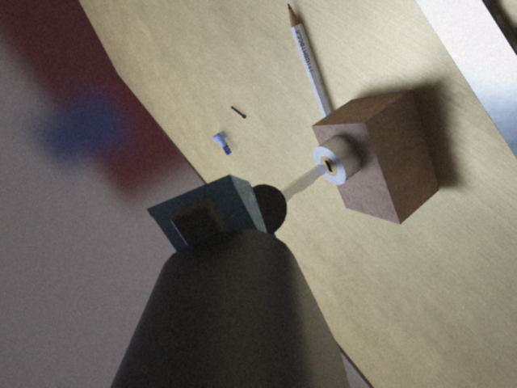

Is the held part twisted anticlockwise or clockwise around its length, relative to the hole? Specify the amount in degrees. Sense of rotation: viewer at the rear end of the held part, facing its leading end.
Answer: Unclear from this view: probably between 10° clockwise and 26° anticlockwise. A closer look or another angle would help.
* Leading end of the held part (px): (326, 167)
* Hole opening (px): (328, 166)
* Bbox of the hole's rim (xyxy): [324, 160, 332, 172]
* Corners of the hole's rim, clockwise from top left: (324, 160), (327, 160), (332, 172), (329, 171)
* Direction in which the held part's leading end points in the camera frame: [0.80, -0.53, 0.28]
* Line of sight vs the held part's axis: 61°
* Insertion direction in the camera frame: [0.79, -0.55, 0.27]
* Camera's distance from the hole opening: 17.0 cm
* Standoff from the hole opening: 1 mm
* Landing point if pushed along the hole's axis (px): (327, 166)
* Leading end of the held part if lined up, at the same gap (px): (327, 167)
